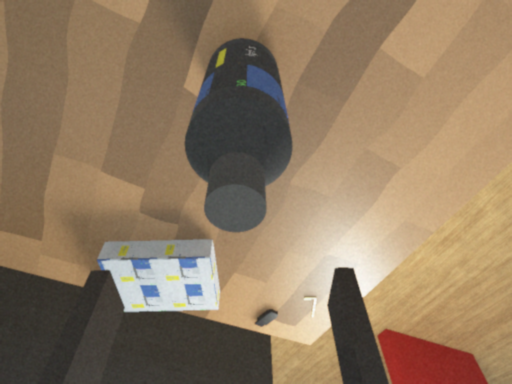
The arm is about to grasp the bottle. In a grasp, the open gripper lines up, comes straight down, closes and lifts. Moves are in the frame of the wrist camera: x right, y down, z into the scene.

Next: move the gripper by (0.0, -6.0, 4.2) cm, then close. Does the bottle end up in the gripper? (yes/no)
no

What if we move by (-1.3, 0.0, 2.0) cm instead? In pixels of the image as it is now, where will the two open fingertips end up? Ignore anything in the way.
(106, 271) and (286, 269)

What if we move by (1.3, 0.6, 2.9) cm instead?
(177, 280) and (344, 278)

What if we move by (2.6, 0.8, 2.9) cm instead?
(208, 285) and (375, 283)

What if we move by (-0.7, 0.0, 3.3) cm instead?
(133, 264) and (296, 263)

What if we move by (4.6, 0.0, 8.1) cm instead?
(257, 246) and (380, 245)
